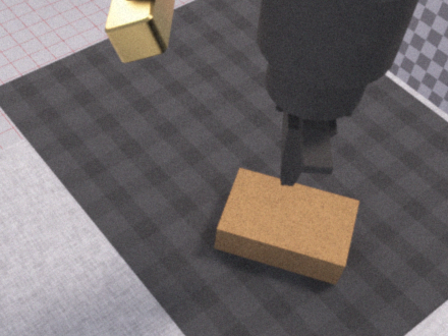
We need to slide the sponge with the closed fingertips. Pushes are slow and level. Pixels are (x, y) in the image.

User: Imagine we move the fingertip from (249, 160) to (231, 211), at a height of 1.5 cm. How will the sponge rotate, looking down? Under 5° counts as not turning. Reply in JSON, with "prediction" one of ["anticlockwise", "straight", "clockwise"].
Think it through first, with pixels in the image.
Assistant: In the image, it goes mostly down.
The center of mass is at (286, 224).
The push's line passes left of the center of mass.
Pushing down, left of the center of mass, turns it counterclockwise.
Answer: {"prediction": "anticlockwise"}
